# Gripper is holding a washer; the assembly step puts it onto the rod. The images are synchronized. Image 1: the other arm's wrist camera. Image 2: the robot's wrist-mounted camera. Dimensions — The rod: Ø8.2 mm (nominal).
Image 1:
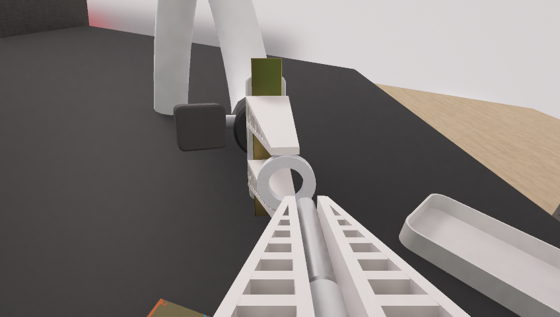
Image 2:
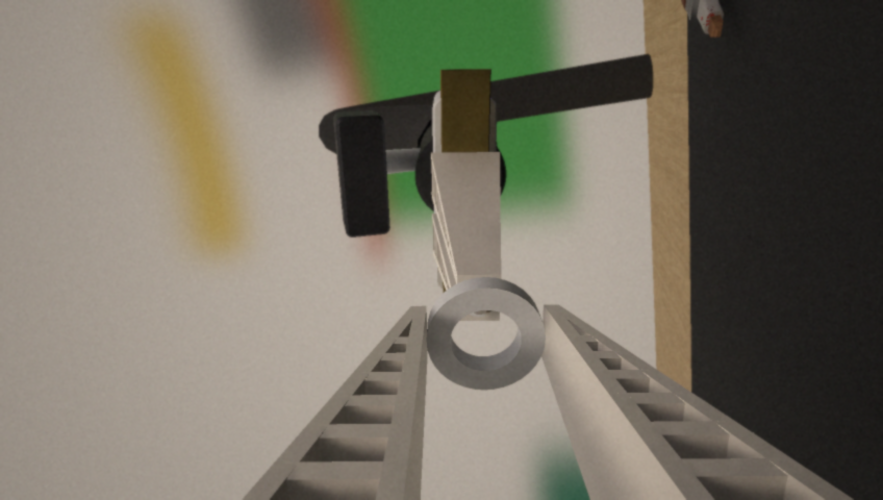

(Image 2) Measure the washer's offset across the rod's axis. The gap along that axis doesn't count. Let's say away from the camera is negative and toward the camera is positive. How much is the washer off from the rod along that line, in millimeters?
+7 mm
